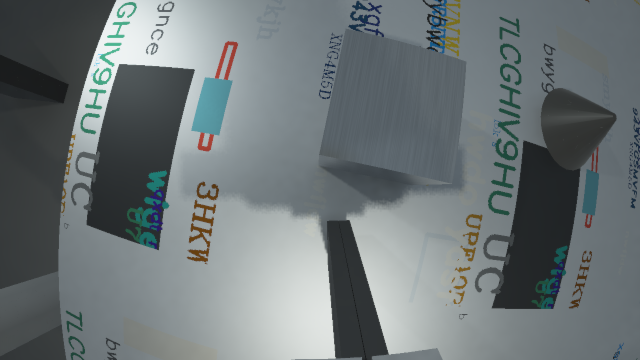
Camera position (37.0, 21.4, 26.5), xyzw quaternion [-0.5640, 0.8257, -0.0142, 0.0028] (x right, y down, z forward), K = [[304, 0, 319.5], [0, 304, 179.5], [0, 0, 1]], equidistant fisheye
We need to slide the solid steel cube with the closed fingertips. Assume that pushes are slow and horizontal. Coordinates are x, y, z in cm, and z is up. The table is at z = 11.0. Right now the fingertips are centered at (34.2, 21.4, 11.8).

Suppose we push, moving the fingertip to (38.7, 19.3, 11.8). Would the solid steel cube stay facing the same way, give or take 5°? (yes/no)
no

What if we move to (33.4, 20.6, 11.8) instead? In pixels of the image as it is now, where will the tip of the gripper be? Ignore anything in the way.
(357, 250)

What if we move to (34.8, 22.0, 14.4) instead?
(323, 244)

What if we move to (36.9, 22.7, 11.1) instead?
(293, 200)

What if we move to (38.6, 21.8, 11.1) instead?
(298, 162)

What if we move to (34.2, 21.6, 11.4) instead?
(332, 241)

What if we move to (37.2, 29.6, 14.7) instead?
(141, 251)
